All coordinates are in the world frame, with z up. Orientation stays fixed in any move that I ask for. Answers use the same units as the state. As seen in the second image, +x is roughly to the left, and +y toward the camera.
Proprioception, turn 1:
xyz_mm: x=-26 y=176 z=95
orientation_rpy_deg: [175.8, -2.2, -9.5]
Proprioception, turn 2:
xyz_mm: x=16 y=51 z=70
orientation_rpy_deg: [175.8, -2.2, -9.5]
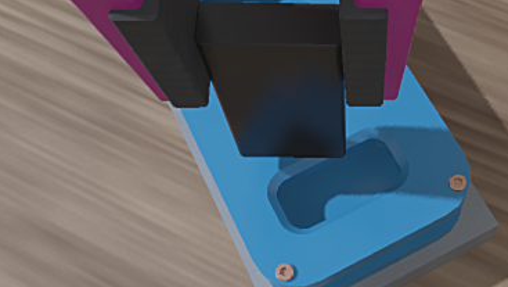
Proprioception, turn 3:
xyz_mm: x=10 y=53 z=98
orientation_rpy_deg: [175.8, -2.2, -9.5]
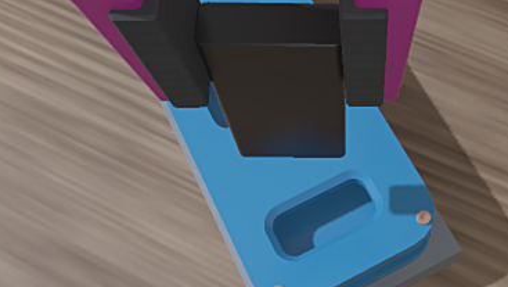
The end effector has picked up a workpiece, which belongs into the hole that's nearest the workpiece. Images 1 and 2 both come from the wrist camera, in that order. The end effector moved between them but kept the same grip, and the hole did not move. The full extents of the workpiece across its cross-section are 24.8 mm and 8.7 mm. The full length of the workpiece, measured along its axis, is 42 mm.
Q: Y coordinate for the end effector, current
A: 53
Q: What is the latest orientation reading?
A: [175.8, -2.2, -9.5]
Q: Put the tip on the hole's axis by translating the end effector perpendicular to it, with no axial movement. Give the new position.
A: x=8 y=59 z=98
